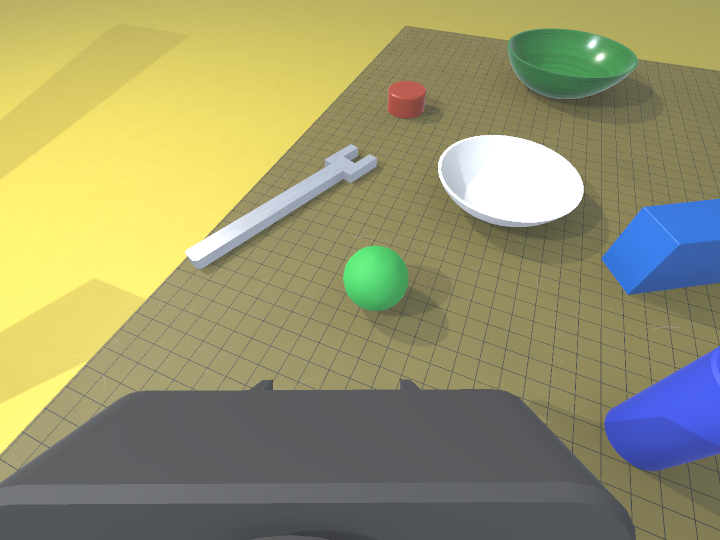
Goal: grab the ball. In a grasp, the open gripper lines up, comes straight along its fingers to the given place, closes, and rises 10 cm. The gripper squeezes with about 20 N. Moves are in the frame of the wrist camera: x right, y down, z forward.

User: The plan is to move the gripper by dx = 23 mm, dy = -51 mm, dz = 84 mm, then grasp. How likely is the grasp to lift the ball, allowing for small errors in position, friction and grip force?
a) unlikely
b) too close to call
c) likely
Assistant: a

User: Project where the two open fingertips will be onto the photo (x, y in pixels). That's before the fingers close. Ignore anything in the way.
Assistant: (338, 267) and (420, 267)

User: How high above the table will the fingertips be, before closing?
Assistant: 44 mm

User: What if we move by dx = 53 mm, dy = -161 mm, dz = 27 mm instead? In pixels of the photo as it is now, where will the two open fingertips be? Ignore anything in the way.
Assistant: (392, 45) and (500, 45)

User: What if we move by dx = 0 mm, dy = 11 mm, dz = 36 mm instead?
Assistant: (289, 384) and (392, 384)

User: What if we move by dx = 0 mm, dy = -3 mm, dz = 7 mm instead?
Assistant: (277, 373) and (398, 372)

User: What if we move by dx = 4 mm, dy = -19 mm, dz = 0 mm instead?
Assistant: (283, 340) and (410, 339)

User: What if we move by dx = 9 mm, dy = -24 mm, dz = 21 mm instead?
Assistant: (301, 322) and (412, 321)

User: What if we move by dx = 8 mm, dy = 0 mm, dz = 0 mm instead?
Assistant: (291, 385) and (418, 384)

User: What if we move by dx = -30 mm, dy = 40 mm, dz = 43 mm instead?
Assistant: (238, 433) and (337, 433)

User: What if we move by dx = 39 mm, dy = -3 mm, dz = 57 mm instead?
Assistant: (363, 349) and (456, 348)
